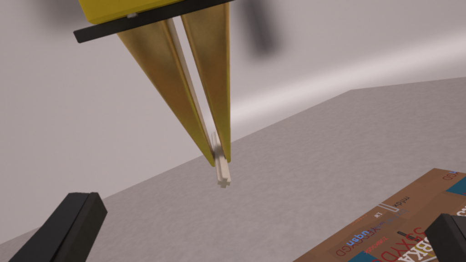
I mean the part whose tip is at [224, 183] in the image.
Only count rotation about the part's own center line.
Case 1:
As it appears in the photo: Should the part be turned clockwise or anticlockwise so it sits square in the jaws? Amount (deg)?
Anticlockwise, 26°
